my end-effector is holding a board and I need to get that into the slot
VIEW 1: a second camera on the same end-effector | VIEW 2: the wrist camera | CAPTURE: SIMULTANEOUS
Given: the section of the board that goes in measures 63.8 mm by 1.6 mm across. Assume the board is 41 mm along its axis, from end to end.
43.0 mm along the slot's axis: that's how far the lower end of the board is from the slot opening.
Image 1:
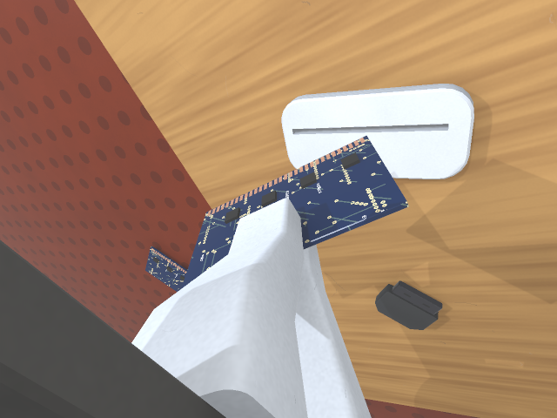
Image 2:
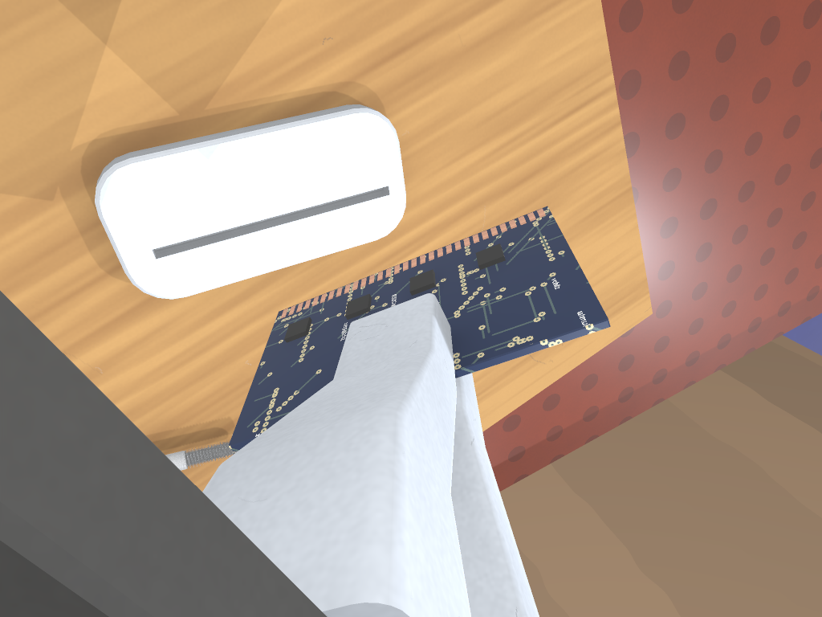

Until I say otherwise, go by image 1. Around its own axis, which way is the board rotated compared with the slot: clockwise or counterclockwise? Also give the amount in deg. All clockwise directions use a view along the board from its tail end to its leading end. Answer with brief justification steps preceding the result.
Across its leading end, its midline runs from (210, 212) to (364, 138)
Matched to the slot, that would run from (198, 192) to (369, 162)
So it's rolled about 17° counterclockwise
Final answer: counterclockwise, 17 degrees
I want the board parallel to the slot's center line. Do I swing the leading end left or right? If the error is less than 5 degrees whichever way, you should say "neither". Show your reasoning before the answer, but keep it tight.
Leading end at (281, 178)
10 mm back along its center line: (282, 192)
If it were straight, that would be at (270, 193)
The difference has a component of 11.3 px right
At about 2.86 px/mm, that's 11.3 / 2.86 = 4.0 mm
Its tail end leans asin(4.0 / 10) = 24° that way, so its leading end points left
Final answer: right
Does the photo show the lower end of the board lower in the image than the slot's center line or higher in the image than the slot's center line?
lower
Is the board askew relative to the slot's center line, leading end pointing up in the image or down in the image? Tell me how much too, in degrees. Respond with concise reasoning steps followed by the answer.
Leading end at (281, 178)
10 mm back along its center line: (282, 192)
If it were straight, that would be at (270, 193)
The difference has a component of 2.2 px up in the image
At about 2.47 px/mm, that's 2.2 / 2.47 = 0.9 mm
Its tail end leans asin(0.9 / 10) = 5° that way, so its leading end points down in the image
Final answer: down, 5 degrees
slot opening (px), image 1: (362, 129)
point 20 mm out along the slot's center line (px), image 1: (351, 150)
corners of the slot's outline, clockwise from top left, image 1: (292, 129), (448, 123), (447, 130), (293, 134)
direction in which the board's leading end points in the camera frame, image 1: [0.00, -0.55, 0.84]
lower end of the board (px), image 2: (406, 264)
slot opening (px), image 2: (278, 220)
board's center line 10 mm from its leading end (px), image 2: (406, 288)
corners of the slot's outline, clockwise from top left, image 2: (152, 249), (388, 186), (389, 194), (156, 258)
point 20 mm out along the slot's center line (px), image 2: (296, 247)
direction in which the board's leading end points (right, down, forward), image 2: [0.00, -0.55, 0.84]
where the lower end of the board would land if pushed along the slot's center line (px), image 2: (346, 204)
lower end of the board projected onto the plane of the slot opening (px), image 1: (319, 129)
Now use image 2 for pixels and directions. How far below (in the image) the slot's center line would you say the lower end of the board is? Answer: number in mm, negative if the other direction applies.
-1.9
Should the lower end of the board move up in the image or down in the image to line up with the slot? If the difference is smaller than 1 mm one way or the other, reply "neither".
down
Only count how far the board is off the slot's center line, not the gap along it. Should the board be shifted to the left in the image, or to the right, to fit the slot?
It should be shifted to the left.
